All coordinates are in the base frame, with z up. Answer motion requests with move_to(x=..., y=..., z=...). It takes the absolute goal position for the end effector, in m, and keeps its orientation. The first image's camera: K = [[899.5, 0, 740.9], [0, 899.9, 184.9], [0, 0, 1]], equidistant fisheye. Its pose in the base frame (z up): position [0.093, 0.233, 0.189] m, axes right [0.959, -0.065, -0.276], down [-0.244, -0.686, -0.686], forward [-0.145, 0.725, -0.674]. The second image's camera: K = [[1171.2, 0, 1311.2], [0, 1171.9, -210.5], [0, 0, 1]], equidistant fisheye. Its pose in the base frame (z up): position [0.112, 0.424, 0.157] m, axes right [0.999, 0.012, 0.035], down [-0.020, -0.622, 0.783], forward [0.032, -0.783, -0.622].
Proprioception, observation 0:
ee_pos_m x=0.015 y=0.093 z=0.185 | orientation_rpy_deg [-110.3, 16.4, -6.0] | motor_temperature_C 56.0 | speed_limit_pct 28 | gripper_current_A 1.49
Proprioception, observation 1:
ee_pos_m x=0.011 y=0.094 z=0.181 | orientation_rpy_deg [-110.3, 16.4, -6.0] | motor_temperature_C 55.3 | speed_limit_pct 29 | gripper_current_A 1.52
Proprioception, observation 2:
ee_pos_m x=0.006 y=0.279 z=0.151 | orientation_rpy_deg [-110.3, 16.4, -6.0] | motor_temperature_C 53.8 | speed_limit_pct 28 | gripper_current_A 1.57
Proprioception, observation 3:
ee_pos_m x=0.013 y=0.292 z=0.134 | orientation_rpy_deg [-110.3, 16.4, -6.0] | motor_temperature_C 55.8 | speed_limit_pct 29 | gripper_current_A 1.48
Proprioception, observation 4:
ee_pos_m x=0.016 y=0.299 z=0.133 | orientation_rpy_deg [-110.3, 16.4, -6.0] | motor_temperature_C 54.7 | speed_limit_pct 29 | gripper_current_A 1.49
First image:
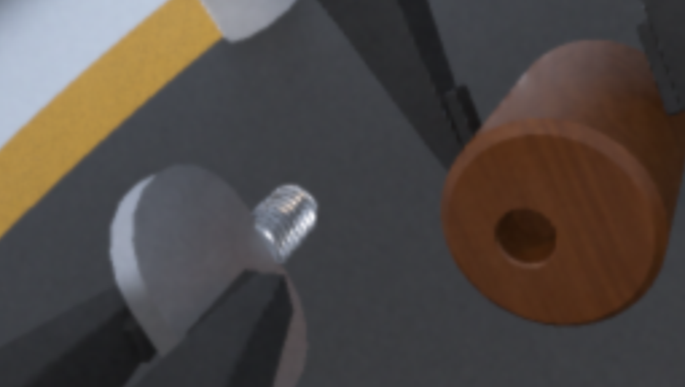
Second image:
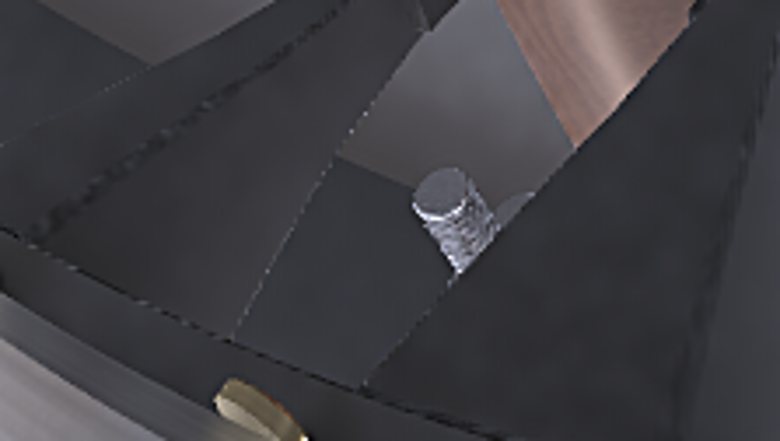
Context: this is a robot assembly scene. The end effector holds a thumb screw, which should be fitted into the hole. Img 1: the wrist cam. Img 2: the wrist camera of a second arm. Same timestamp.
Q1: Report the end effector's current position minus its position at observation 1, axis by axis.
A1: x=0.005 y=0.205 z=-0.048
